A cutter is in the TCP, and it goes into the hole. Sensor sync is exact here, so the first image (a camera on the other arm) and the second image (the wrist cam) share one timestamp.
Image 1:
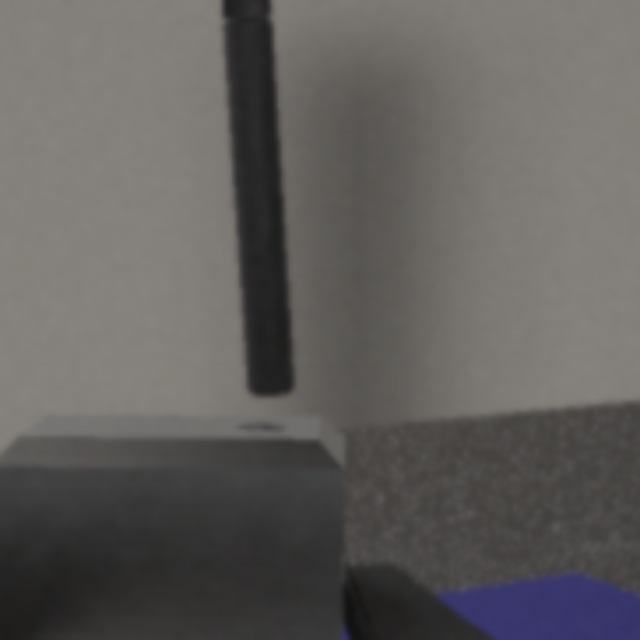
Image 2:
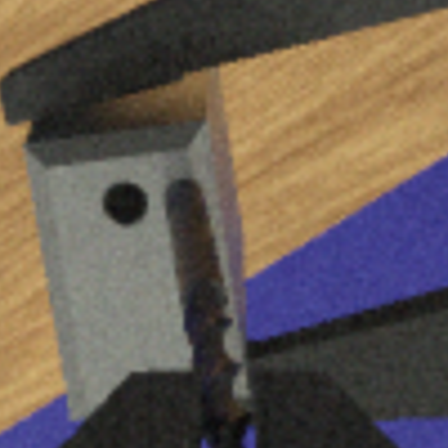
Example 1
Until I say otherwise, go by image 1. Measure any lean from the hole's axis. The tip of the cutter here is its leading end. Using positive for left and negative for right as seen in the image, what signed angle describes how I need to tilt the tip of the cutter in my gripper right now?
4°

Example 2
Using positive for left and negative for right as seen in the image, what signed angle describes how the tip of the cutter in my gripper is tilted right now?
-4°

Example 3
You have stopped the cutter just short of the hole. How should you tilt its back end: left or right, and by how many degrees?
Right, 4°

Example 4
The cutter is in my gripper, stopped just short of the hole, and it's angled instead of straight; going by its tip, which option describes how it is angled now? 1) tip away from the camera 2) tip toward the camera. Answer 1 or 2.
1

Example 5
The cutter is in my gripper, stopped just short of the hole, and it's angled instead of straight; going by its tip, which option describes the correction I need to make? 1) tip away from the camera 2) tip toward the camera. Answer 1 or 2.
2

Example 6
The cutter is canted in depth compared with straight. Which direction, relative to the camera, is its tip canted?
Away from the camera

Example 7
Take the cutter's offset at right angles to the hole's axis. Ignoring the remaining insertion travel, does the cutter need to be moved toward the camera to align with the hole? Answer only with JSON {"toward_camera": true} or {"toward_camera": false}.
{"toward_camera": false}
